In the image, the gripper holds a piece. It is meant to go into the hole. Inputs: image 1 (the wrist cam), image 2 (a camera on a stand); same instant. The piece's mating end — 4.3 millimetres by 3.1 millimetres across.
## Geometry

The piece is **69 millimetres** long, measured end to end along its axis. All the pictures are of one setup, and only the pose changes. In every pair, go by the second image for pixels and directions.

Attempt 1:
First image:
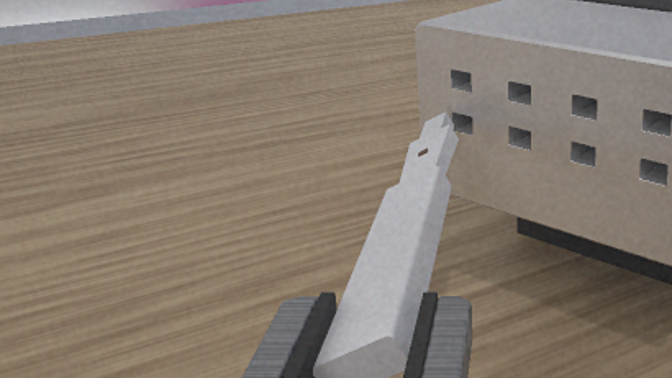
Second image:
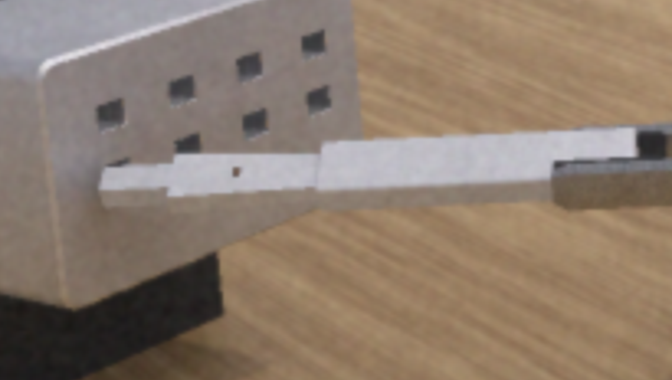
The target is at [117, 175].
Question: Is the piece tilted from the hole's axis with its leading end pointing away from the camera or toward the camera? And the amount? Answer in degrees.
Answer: Toward, 32°

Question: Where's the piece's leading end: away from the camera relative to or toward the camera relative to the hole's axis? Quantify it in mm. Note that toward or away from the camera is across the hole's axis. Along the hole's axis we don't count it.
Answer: Toward, 3.6 mm

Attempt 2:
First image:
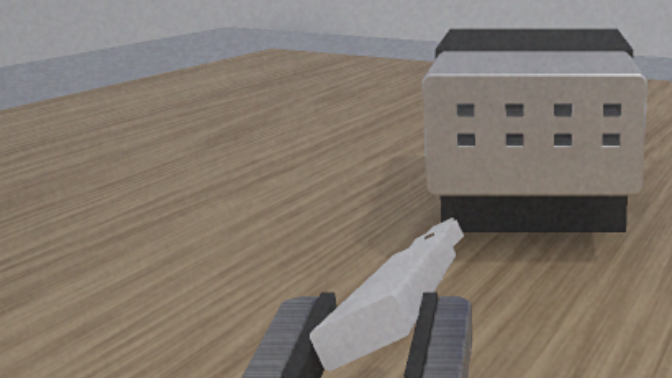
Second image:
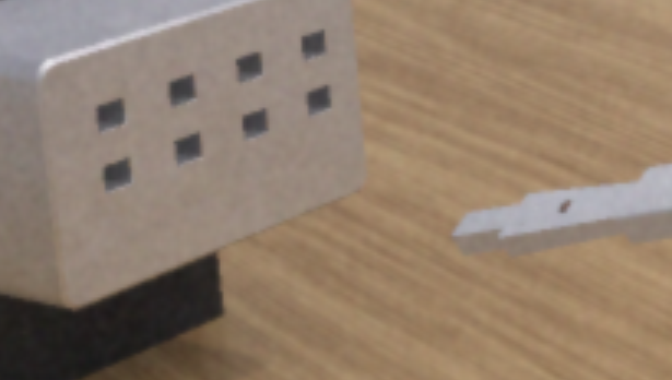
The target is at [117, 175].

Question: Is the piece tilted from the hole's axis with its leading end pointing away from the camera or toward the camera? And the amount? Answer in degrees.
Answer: Away, 7°

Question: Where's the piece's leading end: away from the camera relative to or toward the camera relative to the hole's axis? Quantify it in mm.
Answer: Away, 1.1 mm
